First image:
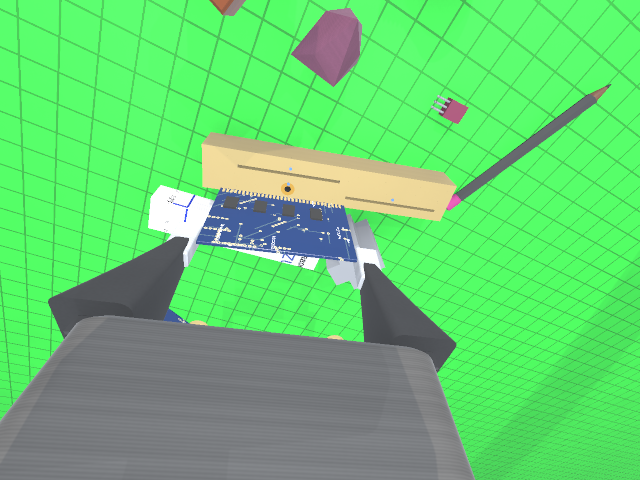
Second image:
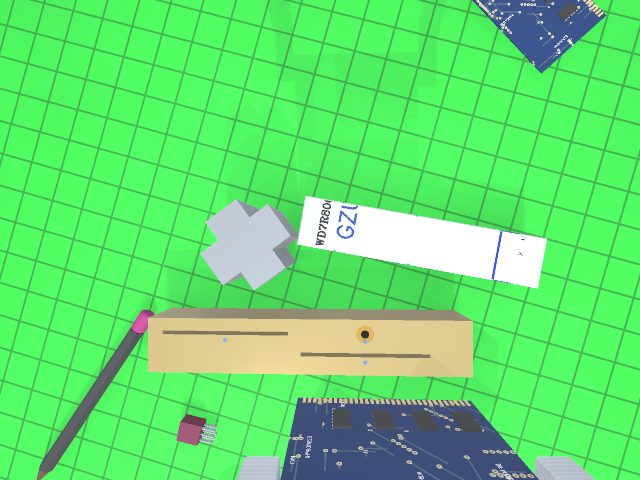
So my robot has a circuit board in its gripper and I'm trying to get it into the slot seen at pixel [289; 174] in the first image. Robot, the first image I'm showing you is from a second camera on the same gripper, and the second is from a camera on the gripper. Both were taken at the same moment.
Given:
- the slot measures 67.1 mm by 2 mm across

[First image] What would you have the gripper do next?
Shift the circuit board 2.5 mm right and 3.2 mm to the far side. Then push it straight in.
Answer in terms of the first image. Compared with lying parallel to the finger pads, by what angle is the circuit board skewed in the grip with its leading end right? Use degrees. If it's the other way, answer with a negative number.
-2.1
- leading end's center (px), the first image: [284, 197]
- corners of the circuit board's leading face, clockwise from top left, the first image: [223, 187], [341, 205], [341, 207], [223, 190]
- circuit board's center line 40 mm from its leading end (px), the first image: [280, 241]
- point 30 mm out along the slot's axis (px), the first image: [288, 195]
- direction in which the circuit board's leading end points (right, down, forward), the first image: [-0.06, -0.58, 0.81]
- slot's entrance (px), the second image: [365, 355]
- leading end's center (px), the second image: [383, 400]
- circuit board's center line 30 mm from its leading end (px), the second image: [400, 454]
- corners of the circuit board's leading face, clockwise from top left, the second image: [301, 397], [466, 400], [466, 404], [301, 401]
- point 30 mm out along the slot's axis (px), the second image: [372, 382]
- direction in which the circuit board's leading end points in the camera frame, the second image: [0.04, 0.00, 1.00]
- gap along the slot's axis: 39.3 mm
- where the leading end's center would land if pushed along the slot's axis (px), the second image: [370, 361]
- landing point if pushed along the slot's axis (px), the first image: [286, 169]
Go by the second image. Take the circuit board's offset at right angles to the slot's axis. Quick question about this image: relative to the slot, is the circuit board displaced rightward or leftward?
It's displaced rightward.
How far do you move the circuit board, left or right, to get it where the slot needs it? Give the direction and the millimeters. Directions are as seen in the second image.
1.8 mm left
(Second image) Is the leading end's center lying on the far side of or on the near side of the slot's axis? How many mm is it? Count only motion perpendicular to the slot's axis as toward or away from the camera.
far side, 3.6 mm
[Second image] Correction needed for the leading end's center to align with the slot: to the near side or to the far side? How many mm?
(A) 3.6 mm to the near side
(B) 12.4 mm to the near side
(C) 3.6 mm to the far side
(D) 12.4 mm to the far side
A
